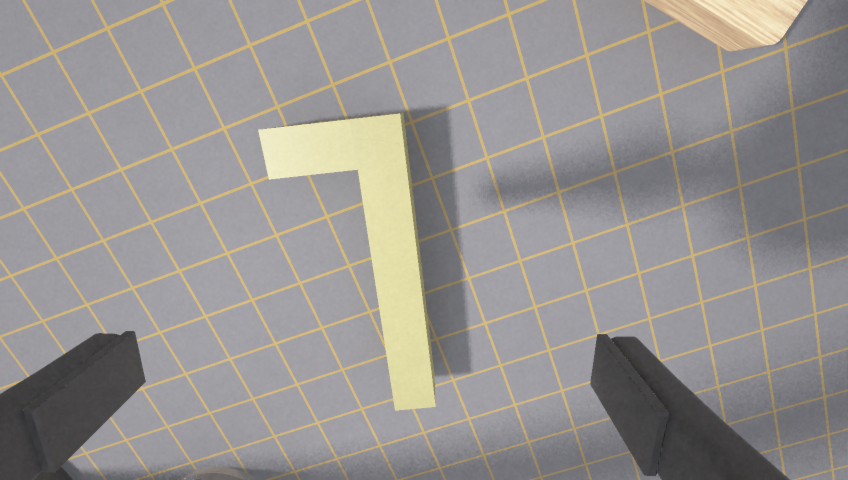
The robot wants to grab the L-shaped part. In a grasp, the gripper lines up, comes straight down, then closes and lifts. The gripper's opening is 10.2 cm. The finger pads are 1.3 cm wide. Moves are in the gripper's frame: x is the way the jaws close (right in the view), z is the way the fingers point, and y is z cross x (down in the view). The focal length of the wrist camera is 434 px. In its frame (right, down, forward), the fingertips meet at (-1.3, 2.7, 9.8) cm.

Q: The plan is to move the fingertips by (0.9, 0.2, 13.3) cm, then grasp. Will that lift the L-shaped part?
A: Yes.

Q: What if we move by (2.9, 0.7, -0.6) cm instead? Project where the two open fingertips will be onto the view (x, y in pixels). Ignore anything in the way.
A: (262, 402) and (731, 405)

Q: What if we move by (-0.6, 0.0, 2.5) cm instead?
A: (173, 307) and (537, 309)

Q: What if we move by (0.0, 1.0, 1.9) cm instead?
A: (192, 349) and (562, 351)

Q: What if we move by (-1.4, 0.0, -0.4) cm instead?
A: (64, 366) and (534, 368)
